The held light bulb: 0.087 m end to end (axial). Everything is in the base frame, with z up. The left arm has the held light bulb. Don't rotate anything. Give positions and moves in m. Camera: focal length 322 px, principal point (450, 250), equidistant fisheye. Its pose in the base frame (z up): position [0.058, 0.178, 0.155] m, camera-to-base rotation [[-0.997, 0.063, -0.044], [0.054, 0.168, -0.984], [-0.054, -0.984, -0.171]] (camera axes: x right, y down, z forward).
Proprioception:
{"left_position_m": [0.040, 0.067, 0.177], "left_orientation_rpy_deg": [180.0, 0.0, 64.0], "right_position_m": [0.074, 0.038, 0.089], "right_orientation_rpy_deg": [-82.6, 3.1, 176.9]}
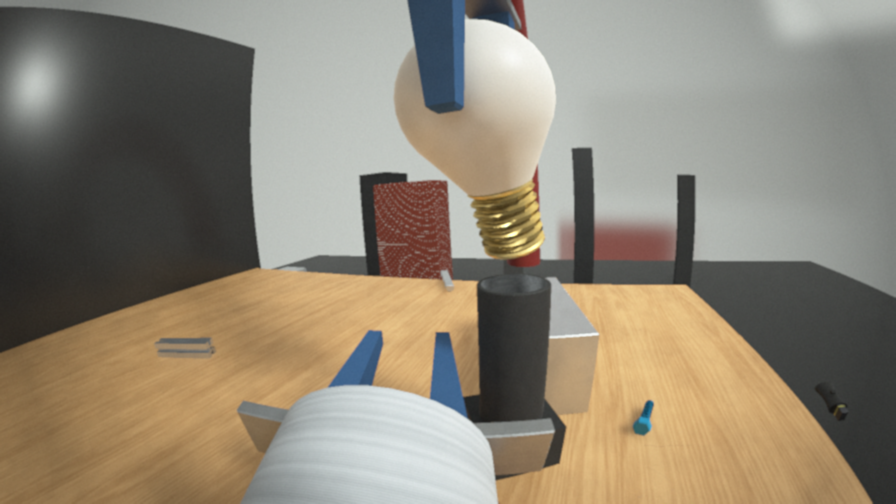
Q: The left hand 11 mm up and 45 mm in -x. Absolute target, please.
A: [-0.005, 0.067, 0.188]

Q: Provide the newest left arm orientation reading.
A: [180.0, 0.0, 64.0]
